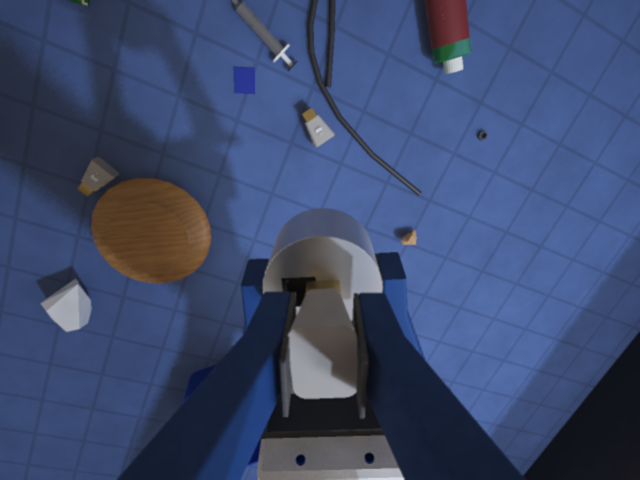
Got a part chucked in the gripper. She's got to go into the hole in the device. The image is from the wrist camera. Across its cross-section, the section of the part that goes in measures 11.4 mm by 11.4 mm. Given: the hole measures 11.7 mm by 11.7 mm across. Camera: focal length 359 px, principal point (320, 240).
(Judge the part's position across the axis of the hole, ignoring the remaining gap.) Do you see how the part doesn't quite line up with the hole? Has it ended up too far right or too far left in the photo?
It's ended up too far right.
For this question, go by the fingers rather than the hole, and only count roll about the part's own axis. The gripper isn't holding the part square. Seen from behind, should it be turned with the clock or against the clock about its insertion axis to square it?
It should be turned with the clock.
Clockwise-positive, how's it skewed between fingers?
-4°
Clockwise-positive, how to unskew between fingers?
+4°
